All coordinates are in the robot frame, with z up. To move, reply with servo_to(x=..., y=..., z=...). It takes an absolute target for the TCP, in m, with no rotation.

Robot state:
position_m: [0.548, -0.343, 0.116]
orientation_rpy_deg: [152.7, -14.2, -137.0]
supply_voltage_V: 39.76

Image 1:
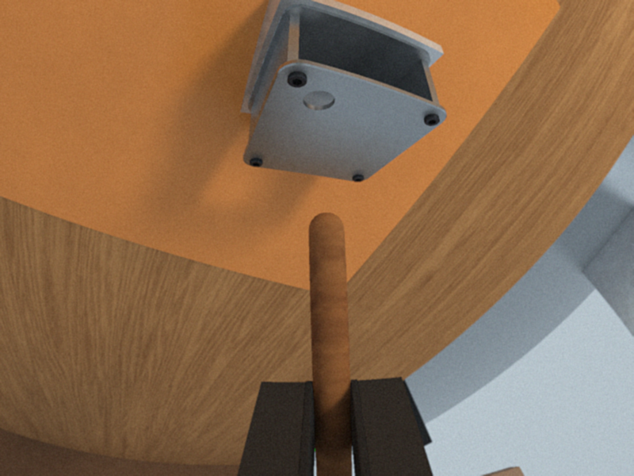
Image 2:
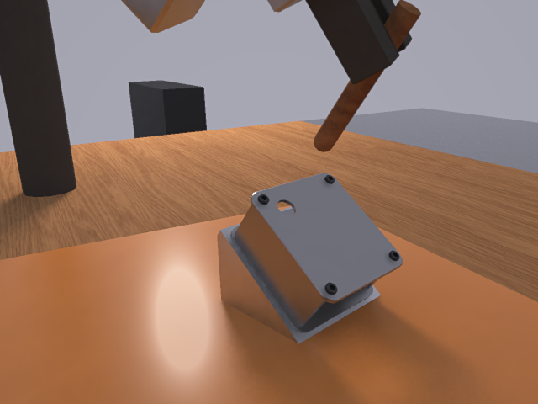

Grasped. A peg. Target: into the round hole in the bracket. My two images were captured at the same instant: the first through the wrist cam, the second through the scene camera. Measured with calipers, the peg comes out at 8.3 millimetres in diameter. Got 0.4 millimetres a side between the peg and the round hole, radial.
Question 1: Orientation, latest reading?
[152.7, -14.2, -137.0]
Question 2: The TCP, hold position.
servo_to(x=0.548, y=-0.343, z=0.116)
